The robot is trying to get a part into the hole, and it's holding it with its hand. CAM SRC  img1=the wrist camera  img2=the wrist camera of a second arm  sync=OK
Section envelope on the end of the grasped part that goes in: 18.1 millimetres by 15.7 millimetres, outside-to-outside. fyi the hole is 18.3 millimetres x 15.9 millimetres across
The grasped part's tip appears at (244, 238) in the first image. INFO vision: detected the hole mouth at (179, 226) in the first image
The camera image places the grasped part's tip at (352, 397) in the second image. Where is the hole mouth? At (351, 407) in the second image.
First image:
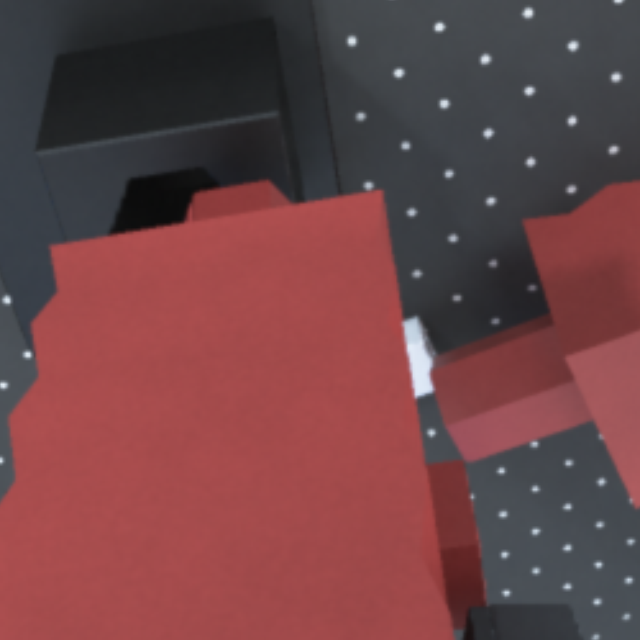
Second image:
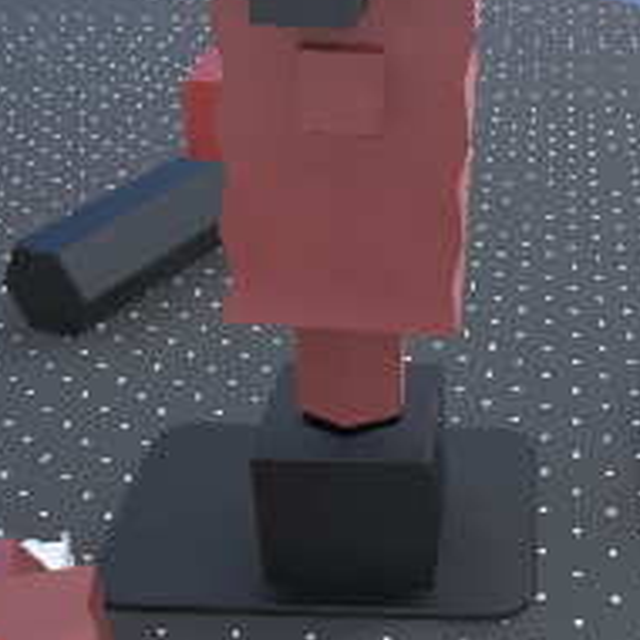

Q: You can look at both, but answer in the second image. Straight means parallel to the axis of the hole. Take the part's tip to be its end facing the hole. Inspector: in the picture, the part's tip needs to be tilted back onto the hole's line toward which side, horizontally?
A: Right

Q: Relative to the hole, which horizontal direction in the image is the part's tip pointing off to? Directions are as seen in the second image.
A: Left

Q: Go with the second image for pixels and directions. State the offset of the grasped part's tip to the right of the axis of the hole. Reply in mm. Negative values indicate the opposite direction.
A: 0
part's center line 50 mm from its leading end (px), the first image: (240, 535)
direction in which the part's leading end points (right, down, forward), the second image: [-0.05, 0.85, 0.52]
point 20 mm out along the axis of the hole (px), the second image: (344, 297)

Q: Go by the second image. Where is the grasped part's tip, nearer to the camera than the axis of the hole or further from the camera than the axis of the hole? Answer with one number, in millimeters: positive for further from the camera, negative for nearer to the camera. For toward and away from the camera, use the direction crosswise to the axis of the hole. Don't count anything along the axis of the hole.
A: -9

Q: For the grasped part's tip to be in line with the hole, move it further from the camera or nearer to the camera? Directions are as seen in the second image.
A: further

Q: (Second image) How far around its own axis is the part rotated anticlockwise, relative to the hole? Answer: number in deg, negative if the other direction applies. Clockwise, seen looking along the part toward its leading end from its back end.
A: 1
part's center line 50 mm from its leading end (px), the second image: (356, 78)
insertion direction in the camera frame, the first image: [0.01, -0.66, 0.75]
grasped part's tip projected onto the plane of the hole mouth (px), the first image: (244, 205)
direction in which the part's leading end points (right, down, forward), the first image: [0.03, -0.60, 0.80]
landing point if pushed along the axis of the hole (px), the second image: (354, 436)
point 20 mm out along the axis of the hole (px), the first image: (174, 326)
